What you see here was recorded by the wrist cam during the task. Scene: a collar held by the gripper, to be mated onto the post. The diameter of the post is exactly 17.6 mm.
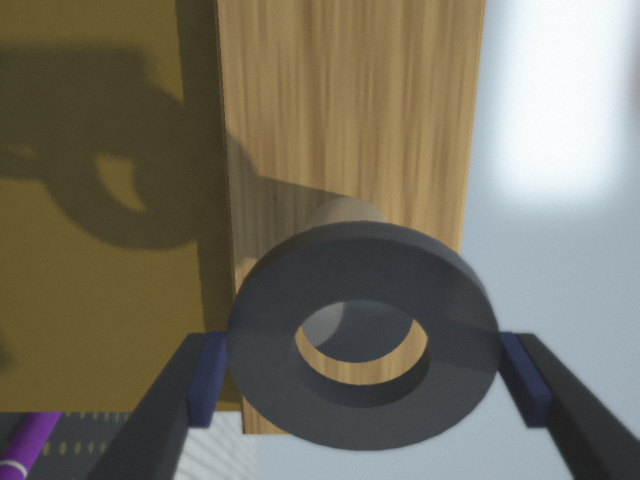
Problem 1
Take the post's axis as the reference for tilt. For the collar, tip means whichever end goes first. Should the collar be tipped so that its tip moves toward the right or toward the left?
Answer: Its tip should move toward the left.
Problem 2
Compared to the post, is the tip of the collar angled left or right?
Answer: Right.
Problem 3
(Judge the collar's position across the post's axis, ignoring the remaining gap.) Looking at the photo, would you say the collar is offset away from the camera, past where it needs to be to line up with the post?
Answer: No
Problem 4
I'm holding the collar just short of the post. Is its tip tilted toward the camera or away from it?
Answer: Toward the camera.
